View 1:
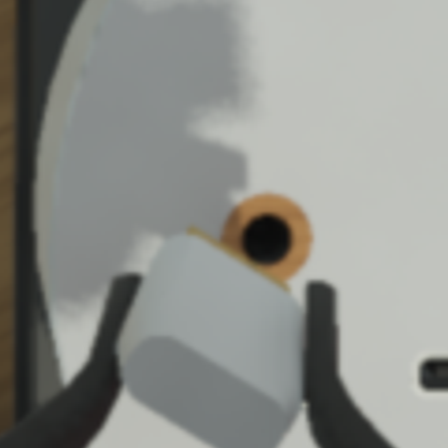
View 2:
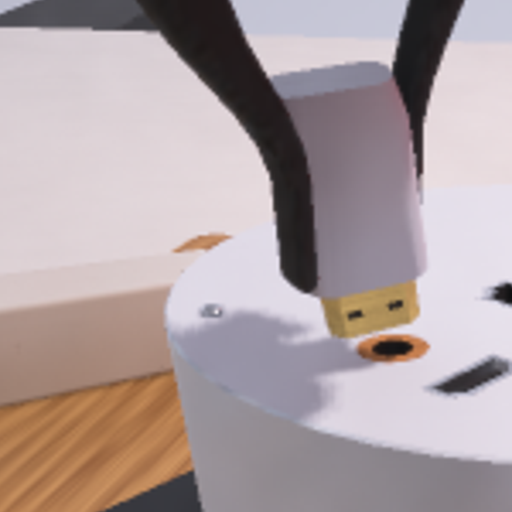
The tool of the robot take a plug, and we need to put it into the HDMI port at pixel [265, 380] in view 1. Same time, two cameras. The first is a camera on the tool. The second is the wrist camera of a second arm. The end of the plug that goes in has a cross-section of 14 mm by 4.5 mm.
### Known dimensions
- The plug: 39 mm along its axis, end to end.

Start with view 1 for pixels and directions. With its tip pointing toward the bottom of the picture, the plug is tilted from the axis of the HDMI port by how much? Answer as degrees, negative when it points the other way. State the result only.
-8

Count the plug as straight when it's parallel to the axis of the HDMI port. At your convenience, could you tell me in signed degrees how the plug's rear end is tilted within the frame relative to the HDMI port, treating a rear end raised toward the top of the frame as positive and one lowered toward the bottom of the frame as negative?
-8°

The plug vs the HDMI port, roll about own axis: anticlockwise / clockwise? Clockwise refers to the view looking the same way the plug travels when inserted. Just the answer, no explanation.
Clockwise

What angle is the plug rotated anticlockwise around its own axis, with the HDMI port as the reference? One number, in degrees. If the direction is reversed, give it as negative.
-31

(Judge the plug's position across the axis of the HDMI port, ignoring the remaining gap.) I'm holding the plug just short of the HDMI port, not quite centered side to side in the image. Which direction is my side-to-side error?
Leftward.

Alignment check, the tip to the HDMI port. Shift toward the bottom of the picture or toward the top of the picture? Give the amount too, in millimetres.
Down, 15 mm

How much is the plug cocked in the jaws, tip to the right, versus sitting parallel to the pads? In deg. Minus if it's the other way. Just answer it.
0

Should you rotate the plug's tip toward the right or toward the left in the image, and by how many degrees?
Toward the left, 14°

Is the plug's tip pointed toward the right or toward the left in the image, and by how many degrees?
Toward the right, 14°
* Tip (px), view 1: (231, 270)
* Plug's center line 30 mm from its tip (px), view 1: (212, 363)
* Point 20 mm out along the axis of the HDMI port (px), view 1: (302, 425)
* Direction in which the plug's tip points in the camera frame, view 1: [0.07, -0.18, 0.98]
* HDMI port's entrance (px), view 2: (475, 377)
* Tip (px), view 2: (375, 324)
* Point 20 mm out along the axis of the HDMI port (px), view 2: (472, 252)
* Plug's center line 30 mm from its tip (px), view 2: (341, 143)
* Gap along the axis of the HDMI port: 7 mm
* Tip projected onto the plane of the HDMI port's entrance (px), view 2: (379, 363)
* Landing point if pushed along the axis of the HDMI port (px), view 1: (221, 261)
